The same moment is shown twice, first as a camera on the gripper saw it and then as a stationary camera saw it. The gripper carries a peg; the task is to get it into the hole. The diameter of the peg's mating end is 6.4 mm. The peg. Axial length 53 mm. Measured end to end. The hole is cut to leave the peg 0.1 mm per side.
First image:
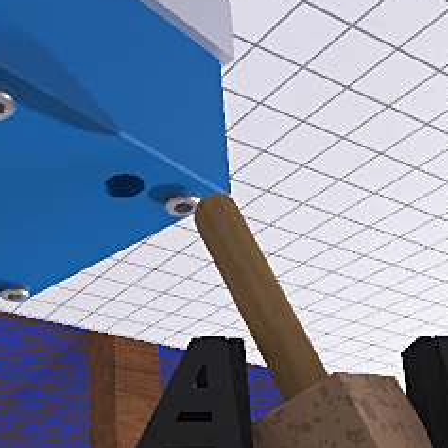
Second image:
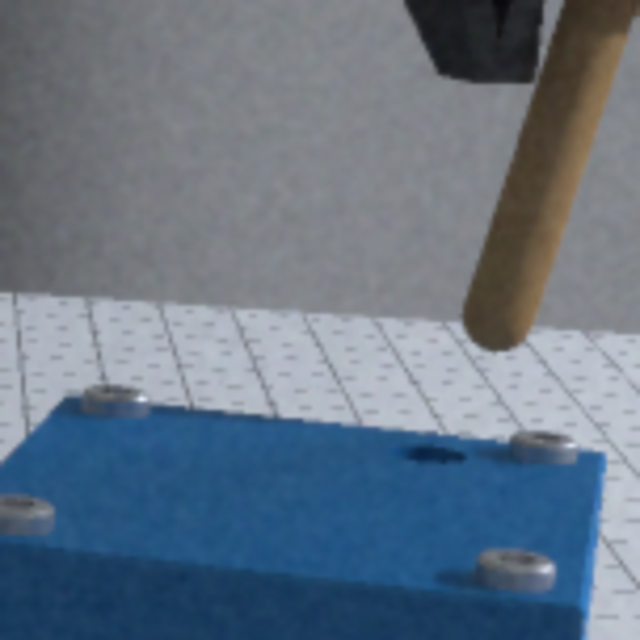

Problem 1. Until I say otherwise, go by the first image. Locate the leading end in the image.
x=207, y=199

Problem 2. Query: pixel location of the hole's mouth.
x=123, y=186

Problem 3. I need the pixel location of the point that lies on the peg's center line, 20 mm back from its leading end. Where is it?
x=267, y=313

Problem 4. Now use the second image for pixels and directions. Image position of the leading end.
x=487, y=350

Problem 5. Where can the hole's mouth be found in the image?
x=428, y=454

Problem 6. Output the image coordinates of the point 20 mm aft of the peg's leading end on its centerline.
x=556, y=137

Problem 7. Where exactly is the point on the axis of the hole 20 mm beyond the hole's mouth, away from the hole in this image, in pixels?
x=450, y=224

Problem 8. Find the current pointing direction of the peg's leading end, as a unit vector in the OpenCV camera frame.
[-0.31, 0.95, 0.01]

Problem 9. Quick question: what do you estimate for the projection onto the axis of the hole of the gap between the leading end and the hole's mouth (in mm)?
7

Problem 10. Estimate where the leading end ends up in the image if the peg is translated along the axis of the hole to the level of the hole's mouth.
x=479, y=427

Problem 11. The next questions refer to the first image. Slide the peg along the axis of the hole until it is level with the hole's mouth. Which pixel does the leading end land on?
x=204, y=157

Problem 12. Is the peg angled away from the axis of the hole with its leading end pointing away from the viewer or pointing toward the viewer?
away

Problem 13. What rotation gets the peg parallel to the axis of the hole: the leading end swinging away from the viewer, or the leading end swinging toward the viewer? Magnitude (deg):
2 degrees toward

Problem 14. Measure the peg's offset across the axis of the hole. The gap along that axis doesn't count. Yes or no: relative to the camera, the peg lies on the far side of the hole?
No

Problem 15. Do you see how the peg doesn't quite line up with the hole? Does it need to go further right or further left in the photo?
It needs to go further left.

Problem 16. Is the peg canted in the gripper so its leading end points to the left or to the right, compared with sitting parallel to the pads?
left

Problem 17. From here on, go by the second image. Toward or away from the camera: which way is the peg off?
Away from the camera
